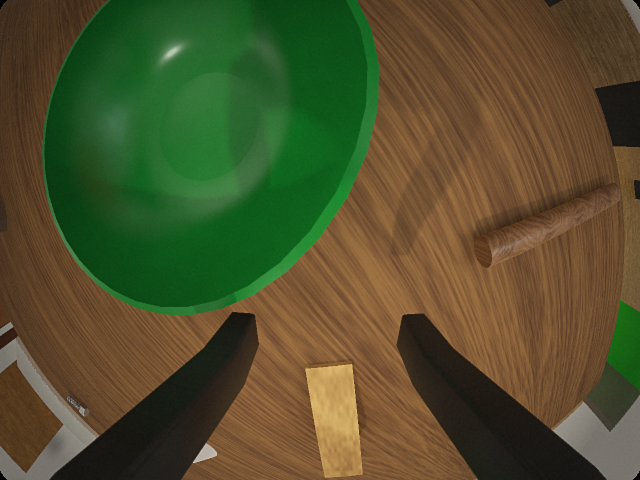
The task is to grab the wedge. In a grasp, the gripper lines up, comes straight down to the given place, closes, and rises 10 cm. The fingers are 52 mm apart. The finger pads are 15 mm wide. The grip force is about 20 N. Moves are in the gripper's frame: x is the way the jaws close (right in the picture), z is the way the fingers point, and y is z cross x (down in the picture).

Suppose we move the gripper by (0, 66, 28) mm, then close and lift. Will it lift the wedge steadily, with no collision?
No.

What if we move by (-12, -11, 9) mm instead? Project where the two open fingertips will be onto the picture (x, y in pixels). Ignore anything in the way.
(231, 291) and (367, 295)

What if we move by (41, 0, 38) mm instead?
(357, 288) and (449, 285)

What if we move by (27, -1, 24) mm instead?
(329, 301) and (438, 298)

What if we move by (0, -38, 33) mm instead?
(269, 212) and (387, 213)

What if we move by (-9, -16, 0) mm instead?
(229, 290) and (381, 294)

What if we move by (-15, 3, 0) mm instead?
(221, 333) and (359, 339)
